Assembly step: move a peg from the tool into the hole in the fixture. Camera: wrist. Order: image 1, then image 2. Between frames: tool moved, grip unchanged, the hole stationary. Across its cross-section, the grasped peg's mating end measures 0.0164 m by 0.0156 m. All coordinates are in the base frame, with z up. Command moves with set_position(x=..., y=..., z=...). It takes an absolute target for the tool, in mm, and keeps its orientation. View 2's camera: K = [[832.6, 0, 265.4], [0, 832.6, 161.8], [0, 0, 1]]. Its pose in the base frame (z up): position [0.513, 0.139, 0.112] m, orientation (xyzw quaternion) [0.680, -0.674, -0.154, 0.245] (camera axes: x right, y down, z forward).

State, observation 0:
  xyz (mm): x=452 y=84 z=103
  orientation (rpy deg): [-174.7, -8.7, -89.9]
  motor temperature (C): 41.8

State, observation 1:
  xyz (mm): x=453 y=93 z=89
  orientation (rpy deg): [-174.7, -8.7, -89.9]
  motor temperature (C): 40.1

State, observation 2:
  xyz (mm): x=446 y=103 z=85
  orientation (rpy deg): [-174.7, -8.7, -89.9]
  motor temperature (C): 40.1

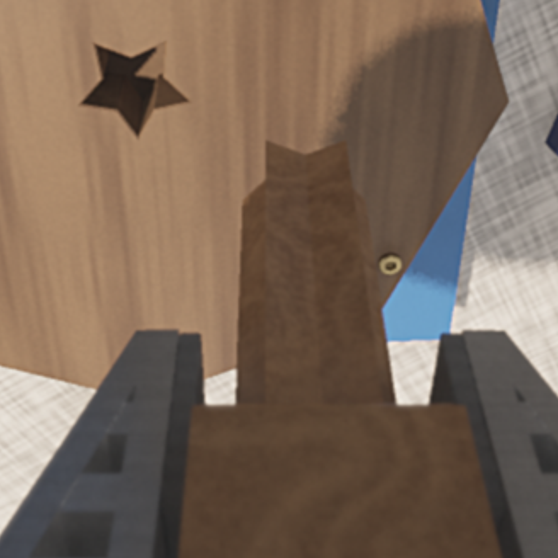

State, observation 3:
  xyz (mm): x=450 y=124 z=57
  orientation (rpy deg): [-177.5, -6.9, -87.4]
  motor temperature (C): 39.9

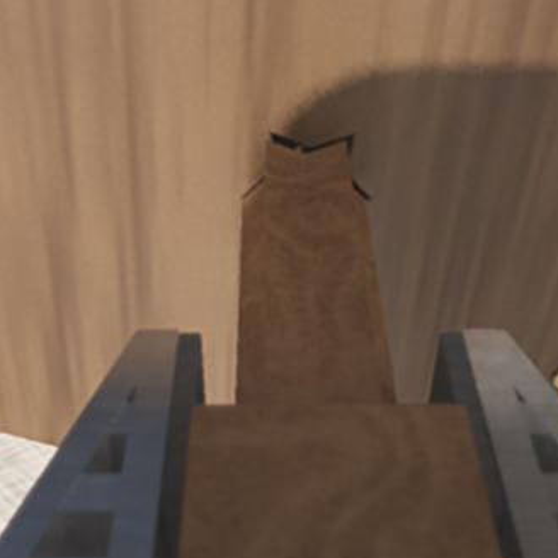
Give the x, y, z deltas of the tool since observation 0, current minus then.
x=-2 y=40 z=-46
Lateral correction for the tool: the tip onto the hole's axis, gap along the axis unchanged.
set_position(x=449, y=123, z=57)
